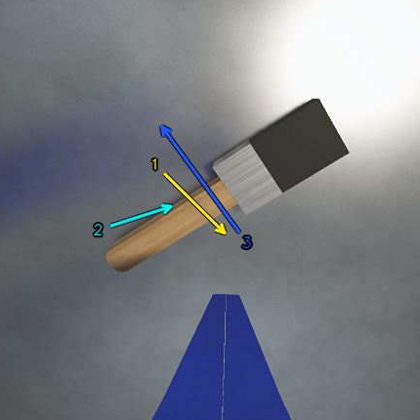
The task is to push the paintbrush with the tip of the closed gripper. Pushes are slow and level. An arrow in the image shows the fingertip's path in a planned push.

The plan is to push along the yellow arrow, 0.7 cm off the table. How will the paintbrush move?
It slides, and turns counterclockwise by about 25° (seen from above).
